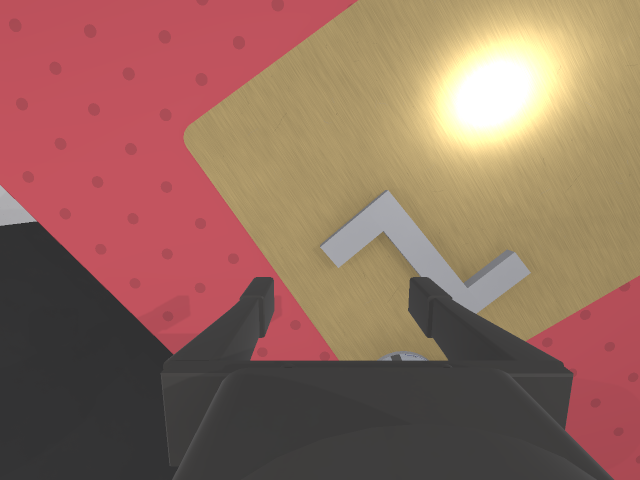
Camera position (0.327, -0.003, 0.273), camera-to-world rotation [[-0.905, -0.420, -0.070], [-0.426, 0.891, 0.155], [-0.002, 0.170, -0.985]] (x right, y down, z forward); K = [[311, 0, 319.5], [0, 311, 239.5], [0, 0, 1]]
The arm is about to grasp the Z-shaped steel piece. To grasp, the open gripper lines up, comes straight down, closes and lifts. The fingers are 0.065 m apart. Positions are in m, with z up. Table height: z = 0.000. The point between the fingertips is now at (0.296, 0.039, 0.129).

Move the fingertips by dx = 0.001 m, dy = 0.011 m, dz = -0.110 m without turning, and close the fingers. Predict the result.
The fingers miss it, and close on air.

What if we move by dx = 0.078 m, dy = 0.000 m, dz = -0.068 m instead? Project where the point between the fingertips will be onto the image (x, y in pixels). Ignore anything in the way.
(231, 213)

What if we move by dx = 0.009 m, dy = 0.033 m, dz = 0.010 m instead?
(293, 355)

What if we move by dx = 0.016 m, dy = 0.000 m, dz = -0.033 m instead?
(313, 264)

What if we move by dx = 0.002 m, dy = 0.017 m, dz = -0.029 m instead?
(322, 300)
